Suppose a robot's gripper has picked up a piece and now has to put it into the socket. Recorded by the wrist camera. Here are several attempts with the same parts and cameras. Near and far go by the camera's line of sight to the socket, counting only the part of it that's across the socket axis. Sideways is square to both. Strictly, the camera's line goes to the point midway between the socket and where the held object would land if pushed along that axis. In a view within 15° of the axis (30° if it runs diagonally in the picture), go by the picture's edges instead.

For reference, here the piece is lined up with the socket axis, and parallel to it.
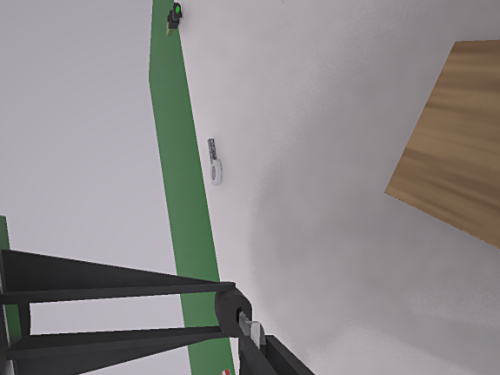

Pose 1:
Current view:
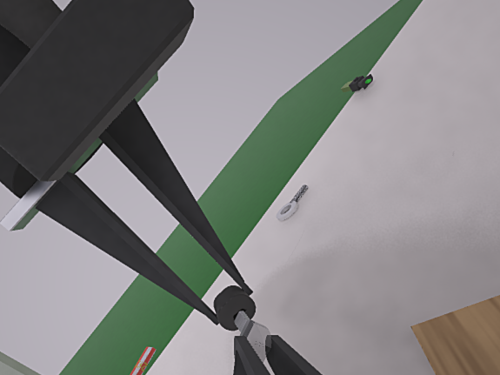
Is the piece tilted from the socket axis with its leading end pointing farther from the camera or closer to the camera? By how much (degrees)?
Closer, 2.8 degrees
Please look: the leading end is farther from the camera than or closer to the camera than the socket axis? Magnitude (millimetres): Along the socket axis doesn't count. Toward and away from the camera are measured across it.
Closer, 5 mm
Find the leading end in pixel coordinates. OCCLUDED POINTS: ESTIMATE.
(238, 317)
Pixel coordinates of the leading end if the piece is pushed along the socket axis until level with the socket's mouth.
(232, 307)
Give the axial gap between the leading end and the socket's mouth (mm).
17 mm

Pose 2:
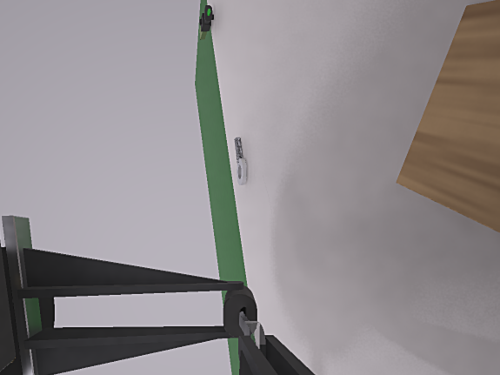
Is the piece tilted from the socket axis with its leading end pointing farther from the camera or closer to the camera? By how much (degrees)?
Closer, 1.4 degrees
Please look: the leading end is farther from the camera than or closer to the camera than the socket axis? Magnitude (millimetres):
Farther, 1 mm
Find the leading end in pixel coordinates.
(240, 318)
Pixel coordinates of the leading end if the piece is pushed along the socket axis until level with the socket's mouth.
(240, 317)
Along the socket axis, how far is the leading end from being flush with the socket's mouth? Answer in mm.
Unclear when looking along the axis: roughly 0 to 12 mm. A side view would help.

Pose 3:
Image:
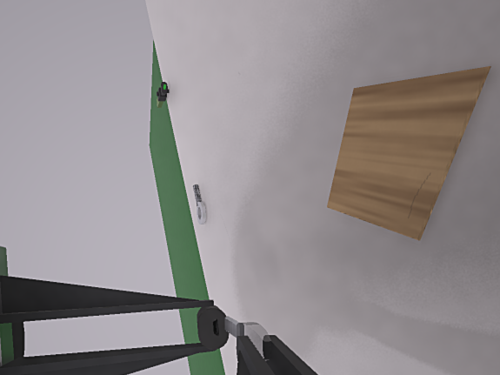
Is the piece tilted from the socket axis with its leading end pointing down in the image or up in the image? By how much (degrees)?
Up, 5.0 degrees
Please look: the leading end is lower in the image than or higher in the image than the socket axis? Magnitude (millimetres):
Higher, 4 mm
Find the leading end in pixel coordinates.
(226, 323)
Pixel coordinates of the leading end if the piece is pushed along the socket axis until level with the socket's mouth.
(222, 319)
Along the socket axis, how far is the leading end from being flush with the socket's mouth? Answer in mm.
Unclear when looking along the axis: roughly 10 to 25 mm. A side view would help.

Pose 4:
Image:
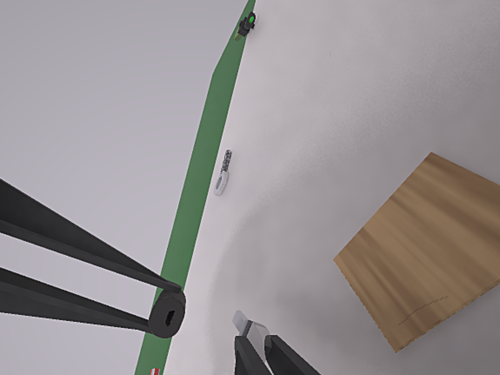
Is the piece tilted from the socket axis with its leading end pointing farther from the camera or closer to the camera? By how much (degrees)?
Closer, 3.1 degrees
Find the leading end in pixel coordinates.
(235, 316)
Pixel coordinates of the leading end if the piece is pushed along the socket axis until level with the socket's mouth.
(233, 312)
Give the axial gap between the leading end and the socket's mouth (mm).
6 mm

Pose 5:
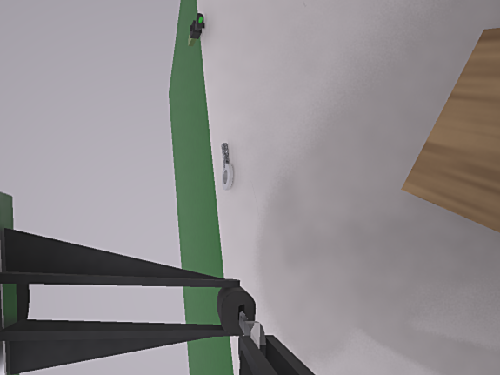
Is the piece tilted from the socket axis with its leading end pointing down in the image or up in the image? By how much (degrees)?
Up, 2.4 degrees
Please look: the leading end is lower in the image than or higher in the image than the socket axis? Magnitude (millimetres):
Lower, 3 mm
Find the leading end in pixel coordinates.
(240, 318)
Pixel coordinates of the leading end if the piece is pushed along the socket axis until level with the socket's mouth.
(240, 318)
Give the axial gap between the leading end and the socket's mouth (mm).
0 mm
